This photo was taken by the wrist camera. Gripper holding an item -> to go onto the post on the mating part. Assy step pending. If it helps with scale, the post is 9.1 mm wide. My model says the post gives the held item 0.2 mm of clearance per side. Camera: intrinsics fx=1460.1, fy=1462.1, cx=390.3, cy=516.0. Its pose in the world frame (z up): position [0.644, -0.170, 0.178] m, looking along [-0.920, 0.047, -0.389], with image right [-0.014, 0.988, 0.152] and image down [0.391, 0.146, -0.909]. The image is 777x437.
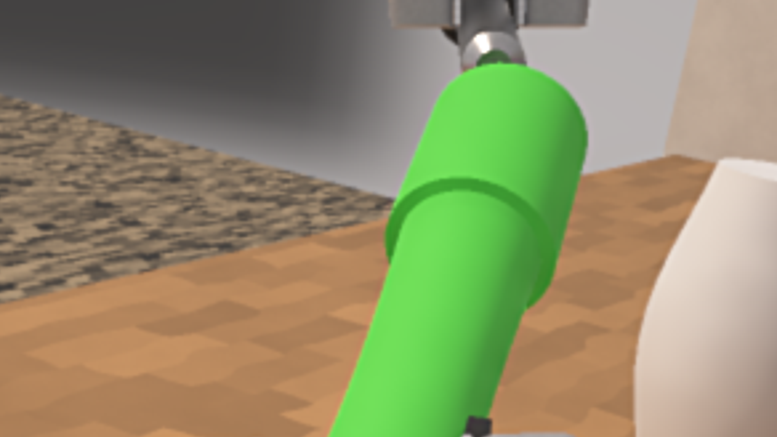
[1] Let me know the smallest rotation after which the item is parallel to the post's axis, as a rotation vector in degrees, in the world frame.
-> [1, -21, 9]

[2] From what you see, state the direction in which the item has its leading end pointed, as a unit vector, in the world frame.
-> [-0.89, 0.16, 0.42]

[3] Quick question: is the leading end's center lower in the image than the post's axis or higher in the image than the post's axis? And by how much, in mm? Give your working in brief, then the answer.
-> Leading end at [509, 134], post at [494, 68]
Gap along the axis ≈ 42.7 mm
Pushed straight on, it lands at [494, 68]
Its miss has a component of 0.1 px up in the image
Scale that way ≈ 7.46 px/mm
Offset = 0.1 / 7.46 = 0.0 mm
Final answer: 0.0 mm

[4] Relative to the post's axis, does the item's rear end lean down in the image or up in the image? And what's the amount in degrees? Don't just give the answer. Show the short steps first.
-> Leading end at [509, 134]
30 mm back along its center line: [454, 297]
If it were straight, that would be at [524, 204]
The difference has a component of 101.3 px down in the image
At about 10.13 px/mm, that's 101.3 / 10.13 = 10.0 mm
Its rear end leans asin(10.0 / 30) = 19° that way, so its leading end points up in the image
Final answer: down, 19°

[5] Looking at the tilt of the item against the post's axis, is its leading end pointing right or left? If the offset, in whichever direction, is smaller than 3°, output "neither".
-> right

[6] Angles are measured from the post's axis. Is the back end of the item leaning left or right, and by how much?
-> Left, 12°
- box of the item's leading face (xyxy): [432, 61, 588, 202]
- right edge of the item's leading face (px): [588, 144]
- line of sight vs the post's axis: 10°
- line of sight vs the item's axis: 33°
